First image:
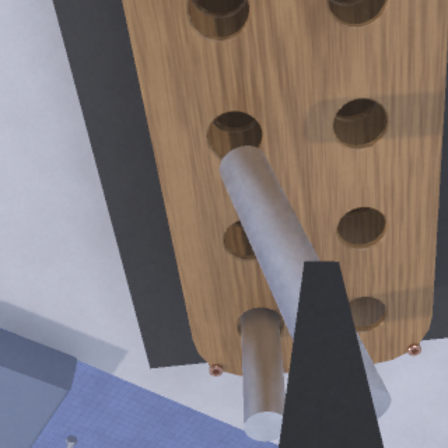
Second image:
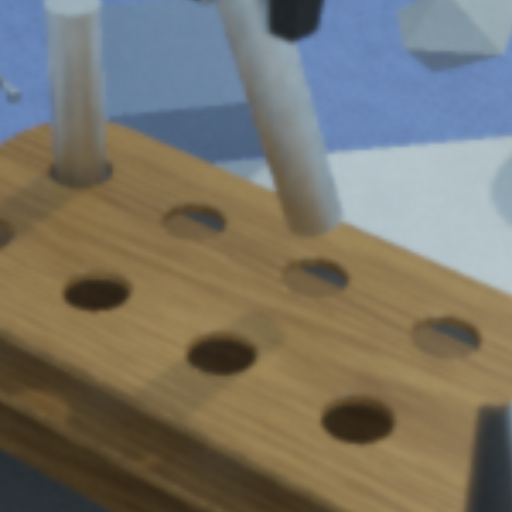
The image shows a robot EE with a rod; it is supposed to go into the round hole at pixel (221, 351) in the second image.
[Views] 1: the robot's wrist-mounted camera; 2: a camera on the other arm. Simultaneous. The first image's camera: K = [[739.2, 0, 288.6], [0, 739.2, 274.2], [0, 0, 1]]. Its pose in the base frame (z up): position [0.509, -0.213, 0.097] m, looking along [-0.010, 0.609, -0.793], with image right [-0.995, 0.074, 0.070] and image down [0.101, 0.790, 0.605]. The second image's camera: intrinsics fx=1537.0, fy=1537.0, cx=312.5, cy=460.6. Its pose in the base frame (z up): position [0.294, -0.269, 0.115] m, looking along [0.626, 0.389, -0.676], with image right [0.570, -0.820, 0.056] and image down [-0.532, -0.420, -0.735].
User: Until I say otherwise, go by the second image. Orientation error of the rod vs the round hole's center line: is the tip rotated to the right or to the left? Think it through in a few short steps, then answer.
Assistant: Tip at [314, 217]
30 mm back along its center line: [278, 97]
If it were straight, that would be at [323, 84]
The difference has a component of 44.7 px to the left
At about 5.29 px/mm, that's 44.7 / 5.29 = 8.4 mm
Its tail end leans asin(8.4 / 30) = 16° that way, so its tip points to the right
=> Right
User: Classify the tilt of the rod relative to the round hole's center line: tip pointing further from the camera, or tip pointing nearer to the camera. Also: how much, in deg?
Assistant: Further, 6°
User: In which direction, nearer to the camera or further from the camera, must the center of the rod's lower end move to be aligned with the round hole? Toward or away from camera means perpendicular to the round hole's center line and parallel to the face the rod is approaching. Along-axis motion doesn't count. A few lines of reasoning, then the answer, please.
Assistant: The second image: tip at [314, 217], round hole at [221, 351]
The first image: tip at [243, 166], round hole at [360, 125]
Let g be the gap along the axis, d the offset away from the second image's camera, and s the offset to the right in the second image
s ≈ 17.4 mm
In the second image it looks 27.4 mm out along the axis: 0.78 g + 0.62 d - 0.02 s = 27.4
In the first image it looks -29.5 mm across the axis (right is positive): -0.95 d - 0.32 s = -29.5
Solving: g = 15.6 mm, d = 25.2 mm
=> Nearer
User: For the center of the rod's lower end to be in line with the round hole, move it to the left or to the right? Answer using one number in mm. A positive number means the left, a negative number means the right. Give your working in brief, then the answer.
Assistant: Tip at [314, 217], round hole at [221, 351]
Gap along the axis ≈ 15.5 mm
Pushed straight in, it lands at [310, 280]
Its miss has a component of 85.8 px to the right
Scale that way ≈ 4.92 px/mm
Offset = 85.8 / 4.92 = 17.4 mm
=> 17.4
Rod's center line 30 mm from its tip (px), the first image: [283, 249]
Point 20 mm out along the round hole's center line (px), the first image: [373, 162]
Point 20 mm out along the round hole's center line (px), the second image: [223, 267]
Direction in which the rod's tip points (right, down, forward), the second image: [0.23, 0.64, 0.73]
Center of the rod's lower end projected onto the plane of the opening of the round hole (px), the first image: [241, 136]
